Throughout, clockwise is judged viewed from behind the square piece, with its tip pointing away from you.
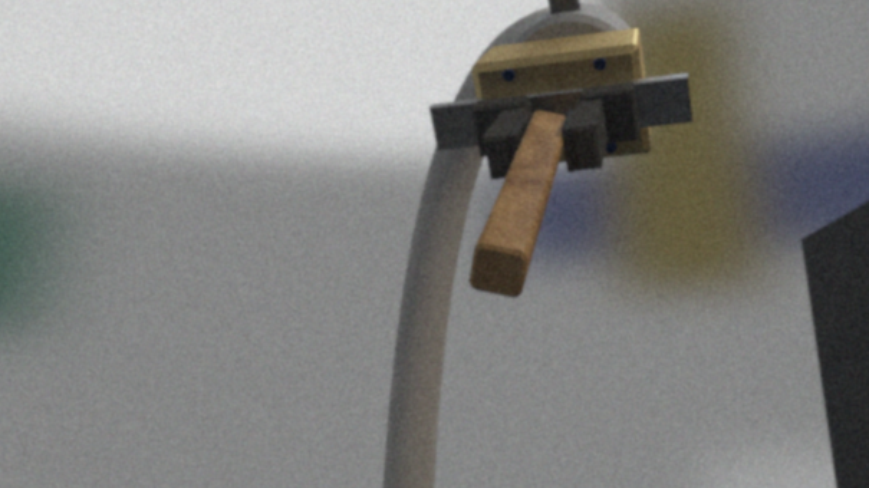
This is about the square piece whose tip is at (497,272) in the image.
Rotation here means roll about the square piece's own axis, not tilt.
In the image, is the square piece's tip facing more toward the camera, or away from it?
toward
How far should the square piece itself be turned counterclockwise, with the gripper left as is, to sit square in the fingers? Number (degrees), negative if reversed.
-18.9
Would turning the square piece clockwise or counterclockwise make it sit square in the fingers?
clockwise
